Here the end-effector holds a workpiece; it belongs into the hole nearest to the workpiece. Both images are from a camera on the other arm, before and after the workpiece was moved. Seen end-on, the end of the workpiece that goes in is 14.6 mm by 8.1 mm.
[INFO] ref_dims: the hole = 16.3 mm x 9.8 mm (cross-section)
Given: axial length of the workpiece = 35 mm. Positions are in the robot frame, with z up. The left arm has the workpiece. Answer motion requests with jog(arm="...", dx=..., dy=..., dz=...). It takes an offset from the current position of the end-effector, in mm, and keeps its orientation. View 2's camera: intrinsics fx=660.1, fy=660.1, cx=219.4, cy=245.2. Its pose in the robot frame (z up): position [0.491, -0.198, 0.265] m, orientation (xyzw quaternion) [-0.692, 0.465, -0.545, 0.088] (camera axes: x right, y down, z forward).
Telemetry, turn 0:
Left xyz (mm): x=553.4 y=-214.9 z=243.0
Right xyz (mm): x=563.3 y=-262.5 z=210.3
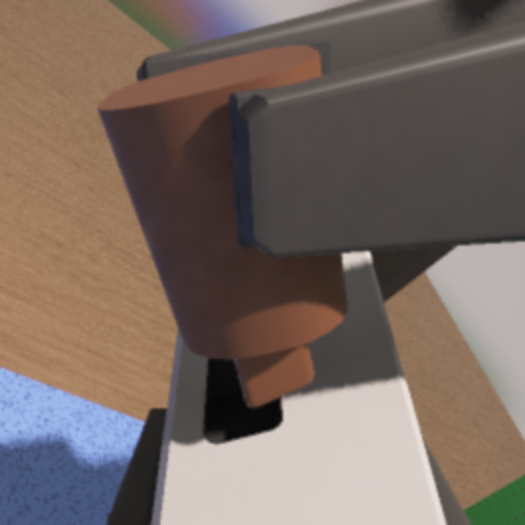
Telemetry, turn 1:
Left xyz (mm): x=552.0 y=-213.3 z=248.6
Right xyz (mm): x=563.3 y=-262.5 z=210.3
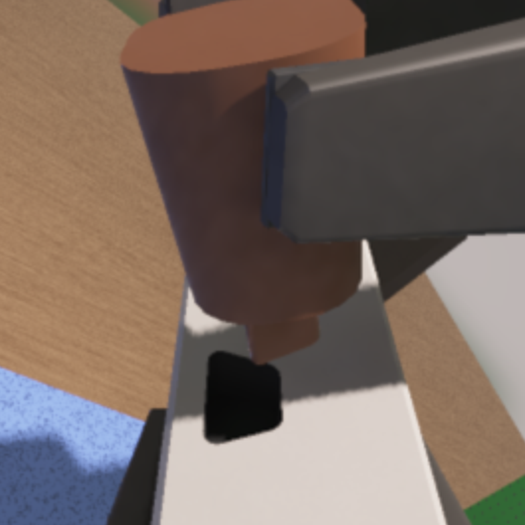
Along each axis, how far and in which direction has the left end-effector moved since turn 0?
x=-1.4 y=1.6 z=5.6

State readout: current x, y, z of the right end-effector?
x=563.3 y=-262.5 z=210.3
